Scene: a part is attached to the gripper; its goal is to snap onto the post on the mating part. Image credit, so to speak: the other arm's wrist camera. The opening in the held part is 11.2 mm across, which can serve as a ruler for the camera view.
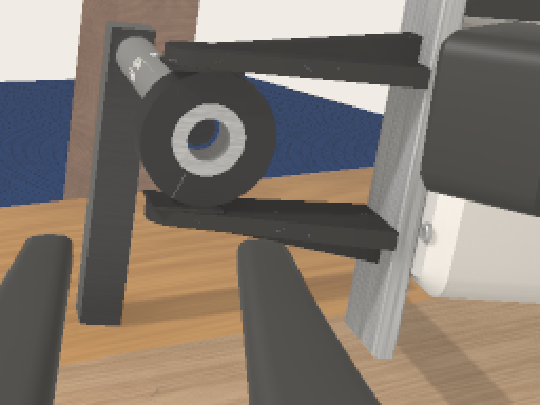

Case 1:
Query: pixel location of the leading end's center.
(198, 128)
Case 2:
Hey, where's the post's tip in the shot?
(198, 128)
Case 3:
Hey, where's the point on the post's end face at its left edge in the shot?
(181, 129)
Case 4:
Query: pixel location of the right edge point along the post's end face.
(214, 128)
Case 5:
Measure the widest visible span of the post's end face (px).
34
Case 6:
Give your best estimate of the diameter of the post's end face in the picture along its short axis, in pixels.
32
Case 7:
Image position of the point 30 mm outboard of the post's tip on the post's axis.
(222, 157)
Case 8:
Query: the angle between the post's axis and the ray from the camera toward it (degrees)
18
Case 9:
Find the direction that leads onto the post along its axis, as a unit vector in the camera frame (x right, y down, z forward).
[-0.07, -0.32, 0.94]
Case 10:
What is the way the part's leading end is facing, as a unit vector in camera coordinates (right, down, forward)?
[-0.07, -0.32, 0.95]
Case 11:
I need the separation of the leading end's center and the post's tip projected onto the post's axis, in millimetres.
0.6
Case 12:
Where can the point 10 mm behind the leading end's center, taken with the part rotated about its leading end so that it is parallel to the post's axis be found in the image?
(206, 137)
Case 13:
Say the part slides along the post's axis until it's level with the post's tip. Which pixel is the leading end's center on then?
(198, 128)
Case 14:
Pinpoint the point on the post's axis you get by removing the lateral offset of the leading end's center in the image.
(198, 129)
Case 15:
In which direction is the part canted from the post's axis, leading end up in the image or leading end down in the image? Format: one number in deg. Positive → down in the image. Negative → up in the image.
0
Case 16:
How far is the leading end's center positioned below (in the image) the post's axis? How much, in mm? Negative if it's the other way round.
-0.1
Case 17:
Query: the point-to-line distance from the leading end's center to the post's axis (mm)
0.1
